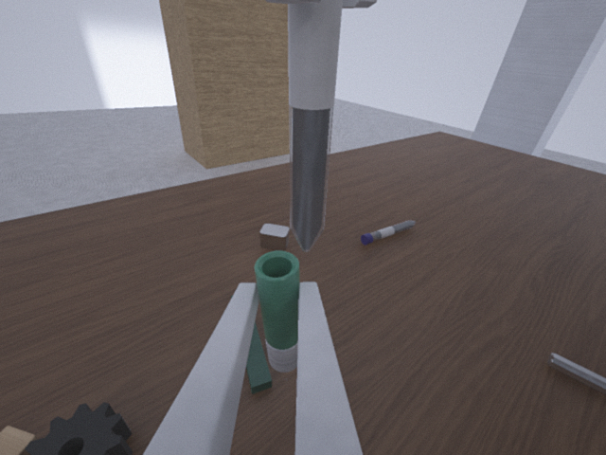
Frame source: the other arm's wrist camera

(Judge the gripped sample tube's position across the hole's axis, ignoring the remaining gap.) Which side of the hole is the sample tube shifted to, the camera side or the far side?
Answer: The camera side, 5.2 mm.
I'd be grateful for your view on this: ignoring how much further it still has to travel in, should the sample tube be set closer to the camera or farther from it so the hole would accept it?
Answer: farther
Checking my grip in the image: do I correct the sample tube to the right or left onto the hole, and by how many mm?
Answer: Left, 10.7 mm
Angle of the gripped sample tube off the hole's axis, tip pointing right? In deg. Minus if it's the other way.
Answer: -2
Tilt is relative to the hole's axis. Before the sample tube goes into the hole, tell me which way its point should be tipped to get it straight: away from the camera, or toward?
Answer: Toward
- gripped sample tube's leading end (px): (306, 249)
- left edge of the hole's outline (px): (261, 265)
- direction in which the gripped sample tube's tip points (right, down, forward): [-0.02, 0.80, 0.60]
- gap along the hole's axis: 10.5 mm
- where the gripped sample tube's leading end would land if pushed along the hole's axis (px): (306, 272)
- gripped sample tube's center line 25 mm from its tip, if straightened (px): (305, 181)
